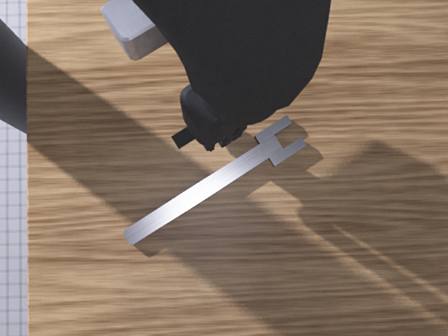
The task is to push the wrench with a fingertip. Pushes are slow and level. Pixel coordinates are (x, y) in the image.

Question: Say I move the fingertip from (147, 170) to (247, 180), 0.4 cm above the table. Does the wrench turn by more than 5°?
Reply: No.
